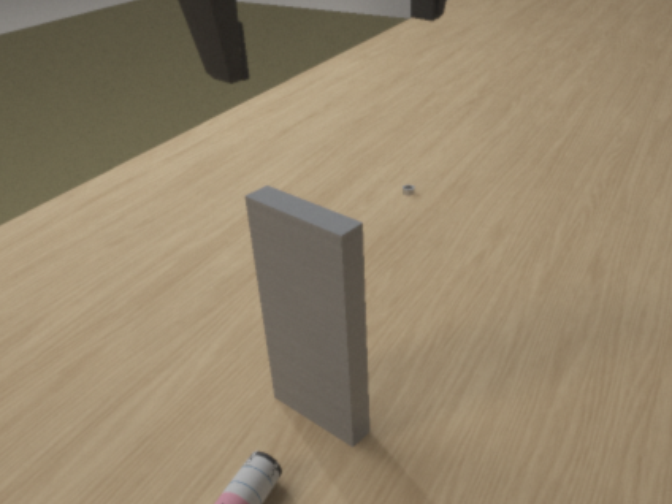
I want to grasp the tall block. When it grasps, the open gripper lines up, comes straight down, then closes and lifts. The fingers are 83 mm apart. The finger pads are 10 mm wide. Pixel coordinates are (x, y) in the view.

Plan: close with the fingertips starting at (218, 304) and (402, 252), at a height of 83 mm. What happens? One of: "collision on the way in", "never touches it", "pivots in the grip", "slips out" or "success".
success
